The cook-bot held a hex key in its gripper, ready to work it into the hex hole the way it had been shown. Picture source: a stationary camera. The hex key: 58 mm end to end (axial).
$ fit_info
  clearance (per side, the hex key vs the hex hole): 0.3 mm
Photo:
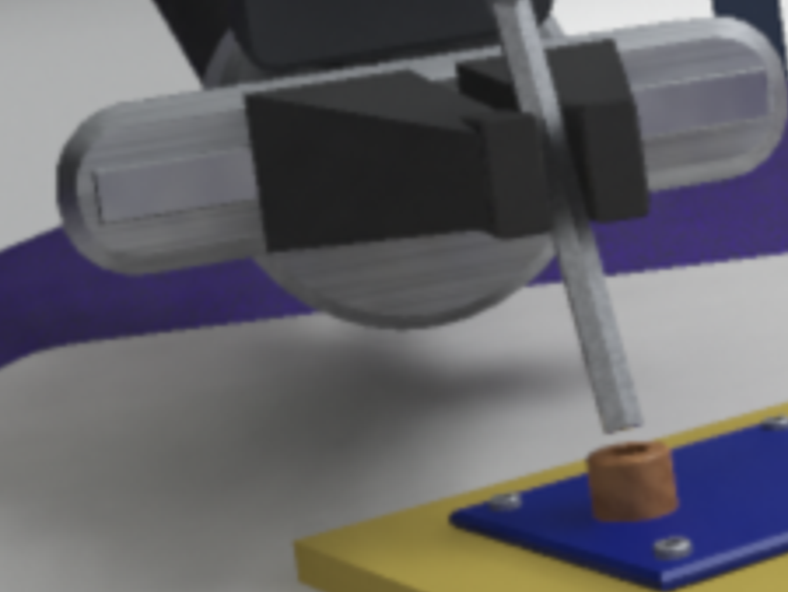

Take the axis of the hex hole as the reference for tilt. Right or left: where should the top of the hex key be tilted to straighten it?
right

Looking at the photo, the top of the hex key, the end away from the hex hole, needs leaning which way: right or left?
right

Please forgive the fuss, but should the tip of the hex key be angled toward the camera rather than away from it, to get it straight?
No

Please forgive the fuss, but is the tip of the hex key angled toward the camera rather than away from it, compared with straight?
Yes
